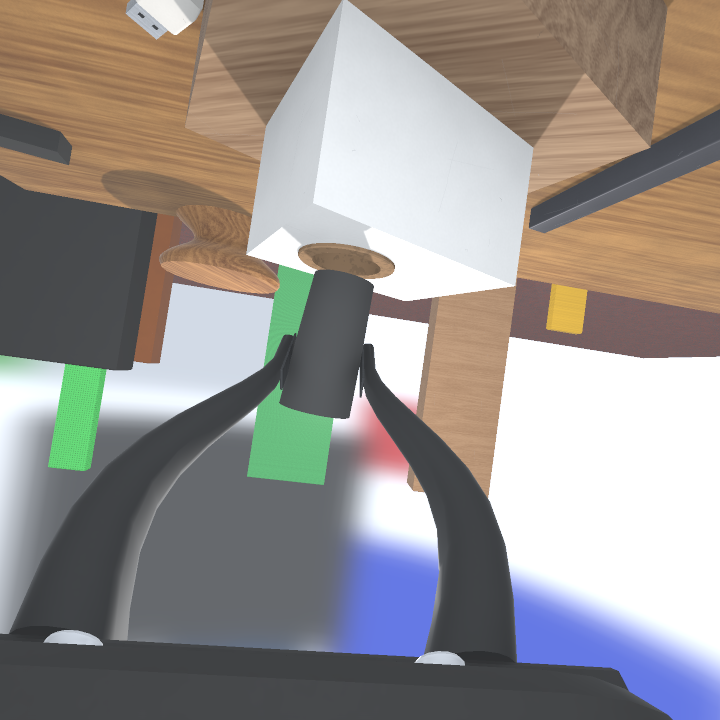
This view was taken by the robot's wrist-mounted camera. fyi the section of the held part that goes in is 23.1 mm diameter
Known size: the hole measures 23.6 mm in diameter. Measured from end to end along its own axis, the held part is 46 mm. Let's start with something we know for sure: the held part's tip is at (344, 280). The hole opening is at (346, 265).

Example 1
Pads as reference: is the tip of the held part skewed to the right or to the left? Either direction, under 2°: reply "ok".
right

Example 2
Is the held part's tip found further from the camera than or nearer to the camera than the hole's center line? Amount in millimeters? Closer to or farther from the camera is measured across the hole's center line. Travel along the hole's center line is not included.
further, 2.3 mm

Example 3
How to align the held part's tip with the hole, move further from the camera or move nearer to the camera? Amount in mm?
nearer, 2.3 mm

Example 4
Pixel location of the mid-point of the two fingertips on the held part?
(328, 345)

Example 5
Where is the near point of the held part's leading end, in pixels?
(345, 272)

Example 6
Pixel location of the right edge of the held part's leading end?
(373, 287)

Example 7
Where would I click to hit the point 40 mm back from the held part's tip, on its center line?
(318, 392)

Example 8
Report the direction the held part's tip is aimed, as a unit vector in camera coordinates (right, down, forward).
[0.22, -0.97, 0.03]

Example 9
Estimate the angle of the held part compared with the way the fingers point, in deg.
60°

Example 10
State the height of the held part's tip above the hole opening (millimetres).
4.7 mm

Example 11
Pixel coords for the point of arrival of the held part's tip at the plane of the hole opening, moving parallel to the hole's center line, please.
(346, 267)

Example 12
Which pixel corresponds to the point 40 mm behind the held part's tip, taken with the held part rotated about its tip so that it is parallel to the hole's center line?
(327, 394)
